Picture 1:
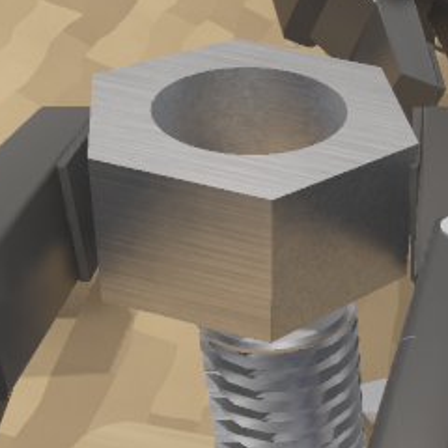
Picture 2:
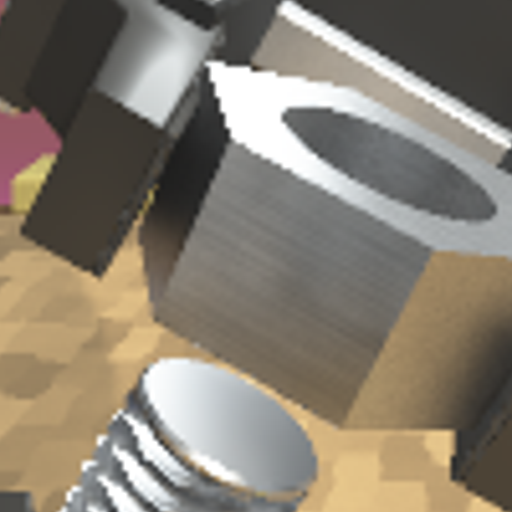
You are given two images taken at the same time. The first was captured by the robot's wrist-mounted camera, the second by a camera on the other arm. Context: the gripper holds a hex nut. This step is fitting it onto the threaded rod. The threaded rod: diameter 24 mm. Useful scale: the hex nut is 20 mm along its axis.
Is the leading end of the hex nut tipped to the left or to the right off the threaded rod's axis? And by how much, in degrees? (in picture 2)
right, 5.9°
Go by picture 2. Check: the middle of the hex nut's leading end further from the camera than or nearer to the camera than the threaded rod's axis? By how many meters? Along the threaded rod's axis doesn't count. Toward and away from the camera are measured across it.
further, 0.0039 m
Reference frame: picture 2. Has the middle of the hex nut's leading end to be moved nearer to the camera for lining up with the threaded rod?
yes
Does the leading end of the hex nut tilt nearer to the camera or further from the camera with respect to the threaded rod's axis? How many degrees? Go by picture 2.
nearer, 2.3°
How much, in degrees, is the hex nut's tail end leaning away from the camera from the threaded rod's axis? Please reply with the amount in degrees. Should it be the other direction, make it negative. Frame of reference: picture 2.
2.3
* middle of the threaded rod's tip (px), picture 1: [276, 298]
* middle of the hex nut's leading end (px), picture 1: [251, 240]
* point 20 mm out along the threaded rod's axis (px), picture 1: [265, 176]
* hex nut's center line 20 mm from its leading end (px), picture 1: [250, 110]
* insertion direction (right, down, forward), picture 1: [0.00, 0.88, 0.47]
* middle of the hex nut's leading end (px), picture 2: [305, 330]
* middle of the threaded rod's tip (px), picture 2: [232, 420]
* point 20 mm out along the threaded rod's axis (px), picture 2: [323, 275]
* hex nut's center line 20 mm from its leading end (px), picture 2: [387, 165]
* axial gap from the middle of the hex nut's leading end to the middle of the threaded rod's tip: 0.0120 m
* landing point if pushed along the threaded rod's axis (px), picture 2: [252, 414]
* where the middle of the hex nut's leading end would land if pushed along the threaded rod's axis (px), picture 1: [259, 312]
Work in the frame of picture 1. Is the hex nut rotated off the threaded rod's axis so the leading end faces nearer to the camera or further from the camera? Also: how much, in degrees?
further, 4.0°
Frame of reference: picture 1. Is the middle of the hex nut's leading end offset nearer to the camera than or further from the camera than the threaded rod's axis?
nearer
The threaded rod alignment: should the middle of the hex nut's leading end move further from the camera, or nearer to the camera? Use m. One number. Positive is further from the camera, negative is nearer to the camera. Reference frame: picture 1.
0.0033
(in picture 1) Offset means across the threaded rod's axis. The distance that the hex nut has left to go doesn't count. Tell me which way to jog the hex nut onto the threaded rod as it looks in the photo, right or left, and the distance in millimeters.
Right, 2.7 millimeters
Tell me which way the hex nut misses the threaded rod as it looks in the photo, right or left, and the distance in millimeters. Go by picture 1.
Left, 2.7 millimeters
